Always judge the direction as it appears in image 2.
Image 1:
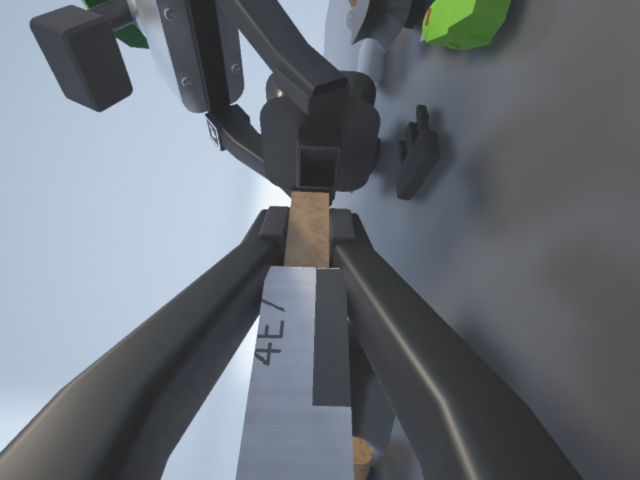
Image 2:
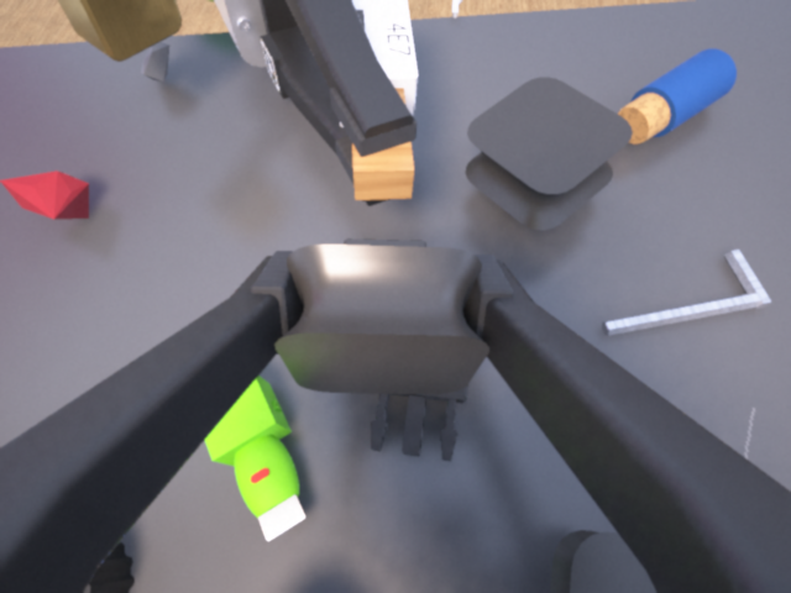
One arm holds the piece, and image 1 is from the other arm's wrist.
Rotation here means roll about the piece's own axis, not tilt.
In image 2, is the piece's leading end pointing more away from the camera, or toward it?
away
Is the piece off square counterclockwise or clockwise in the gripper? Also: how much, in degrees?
clockwise, 1°
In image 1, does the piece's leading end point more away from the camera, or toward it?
toward
